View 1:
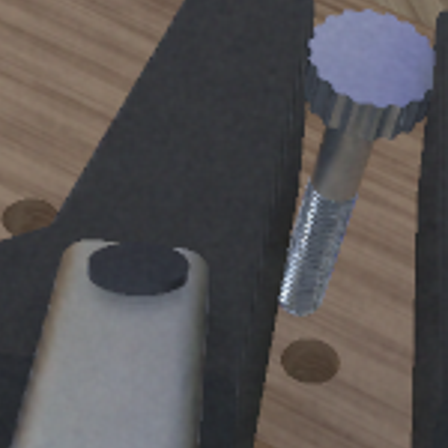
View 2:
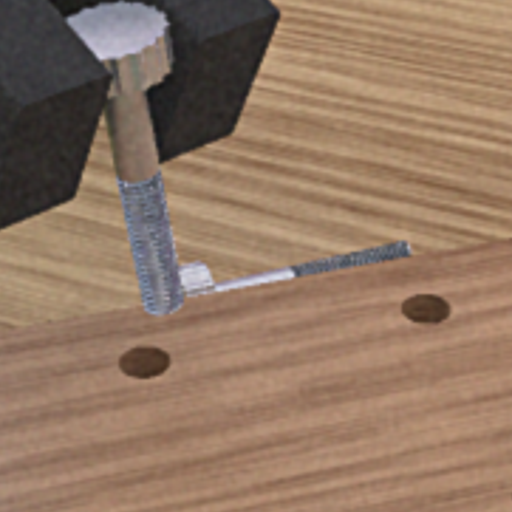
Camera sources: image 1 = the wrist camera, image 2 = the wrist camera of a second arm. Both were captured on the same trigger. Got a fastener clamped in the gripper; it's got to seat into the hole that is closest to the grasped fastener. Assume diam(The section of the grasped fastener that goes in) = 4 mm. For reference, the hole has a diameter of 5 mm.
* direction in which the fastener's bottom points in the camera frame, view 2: [0.12, 0.77, 0.63]
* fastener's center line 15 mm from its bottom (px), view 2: (137, 168)
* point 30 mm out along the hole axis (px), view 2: (129, 84)
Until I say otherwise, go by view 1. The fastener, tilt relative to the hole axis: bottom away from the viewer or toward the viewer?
away
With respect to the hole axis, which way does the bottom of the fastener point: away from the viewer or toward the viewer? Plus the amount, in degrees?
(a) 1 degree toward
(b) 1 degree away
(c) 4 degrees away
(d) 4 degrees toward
c
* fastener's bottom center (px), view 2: (164, 303)
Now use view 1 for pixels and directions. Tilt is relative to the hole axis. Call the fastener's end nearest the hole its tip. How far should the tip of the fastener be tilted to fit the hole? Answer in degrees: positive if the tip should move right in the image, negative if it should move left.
+6°
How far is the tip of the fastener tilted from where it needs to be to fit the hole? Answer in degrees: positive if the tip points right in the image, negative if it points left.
-6°
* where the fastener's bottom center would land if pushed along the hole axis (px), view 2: (166, 359)
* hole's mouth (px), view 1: (310, 361)
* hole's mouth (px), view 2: (144, 362)
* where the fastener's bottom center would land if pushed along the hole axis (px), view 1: (290, 349)
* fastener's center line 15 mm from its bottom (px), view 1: (335, 180)
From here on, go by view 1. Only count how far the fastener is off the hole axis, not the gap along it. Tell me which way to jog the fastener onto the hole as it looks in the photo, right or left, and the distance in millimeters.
Right, 1.8 millimeters
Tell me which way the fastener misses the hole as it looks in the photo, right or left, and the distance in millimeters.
Left, 1.8 millimeters
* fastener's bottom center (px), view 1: (298, 297)
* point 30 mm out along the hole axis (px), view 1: (354, 97)
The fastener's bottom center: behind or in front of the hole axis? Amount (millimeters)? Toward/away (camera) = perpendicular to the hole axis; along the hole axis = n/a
1.0 mm behind
